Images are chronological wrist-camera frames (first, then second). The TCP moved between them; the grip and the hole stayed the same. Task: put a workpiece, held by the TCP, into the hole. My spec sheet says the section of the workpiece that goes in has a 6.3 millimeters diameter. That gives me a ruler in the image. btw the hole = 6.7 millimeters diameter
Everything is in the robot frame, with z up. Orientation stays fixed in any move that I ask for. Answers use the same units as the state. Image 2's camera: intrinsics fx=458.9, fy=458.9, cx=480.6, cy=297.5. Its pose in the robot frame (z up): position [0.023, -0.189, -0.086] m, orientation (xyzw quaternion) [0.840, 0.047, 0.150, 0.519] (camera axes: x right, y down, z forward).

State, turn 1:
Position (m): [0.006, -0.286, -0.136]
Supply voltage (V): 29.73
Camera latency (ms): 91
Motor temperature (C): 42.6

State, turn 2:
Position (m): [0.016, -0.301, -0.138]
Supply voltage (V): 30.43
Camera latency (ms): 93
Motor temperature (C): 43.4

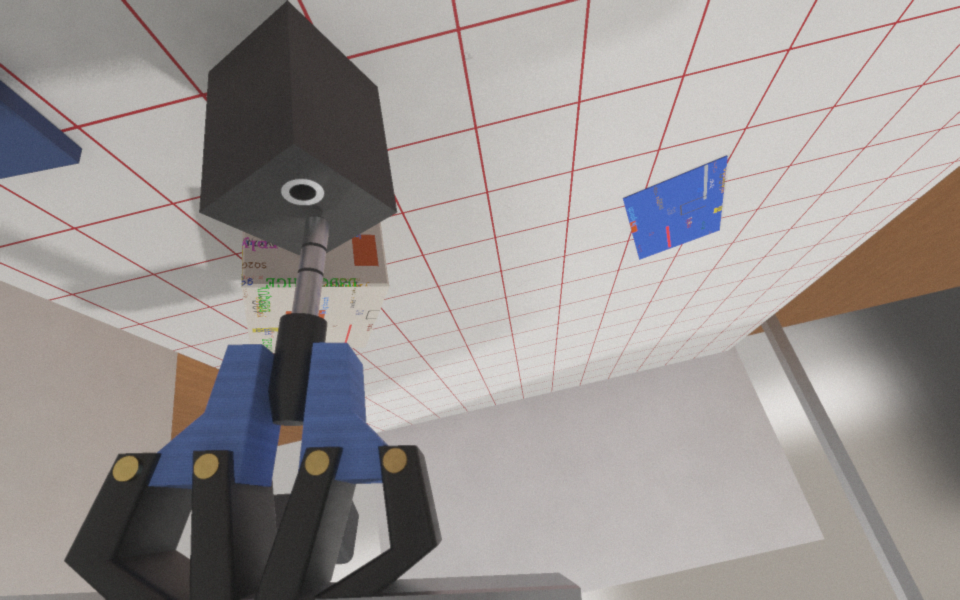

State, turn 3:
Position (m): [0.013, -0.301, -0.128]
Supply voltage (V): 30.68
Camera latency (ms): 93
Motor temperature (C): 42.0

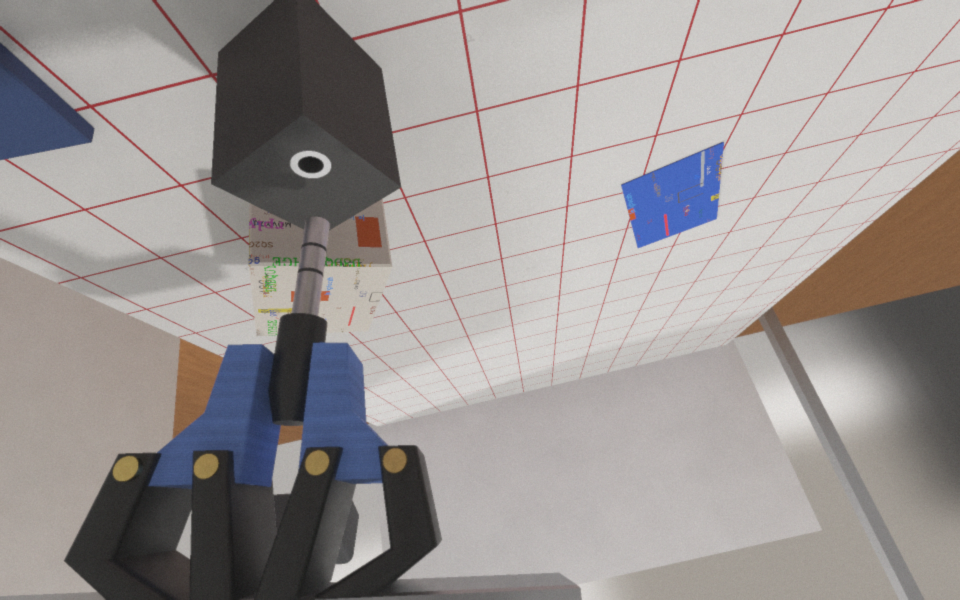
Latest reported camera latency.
93 ms
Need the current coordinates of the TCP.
[0.013, -0.301, -0.128]
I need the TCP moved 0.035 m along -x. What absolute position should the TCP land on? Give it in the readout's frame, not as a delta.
[-0.022, -0.301, -0.128]
